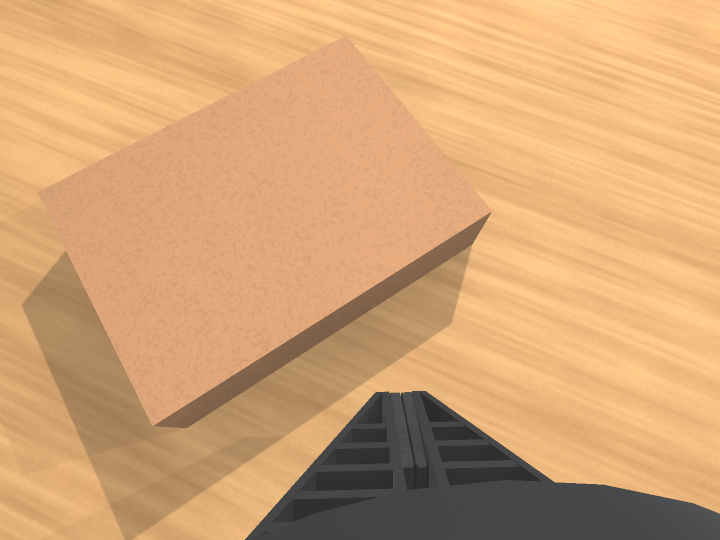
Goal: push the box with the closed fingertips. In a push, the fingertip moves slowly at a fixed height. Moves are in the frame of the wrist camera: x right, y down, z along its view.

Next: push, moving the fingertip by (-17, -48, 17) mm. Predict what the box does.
It slides, and turns counterclockwise by about 20° (seen from above).

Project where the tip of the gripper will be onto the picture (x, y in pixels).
(329, 215)

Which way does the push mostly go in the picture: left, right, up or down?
up

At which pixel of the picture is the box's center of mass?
(271, 220)

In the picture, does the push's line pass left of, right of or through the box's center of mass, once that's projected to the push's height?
Right of it
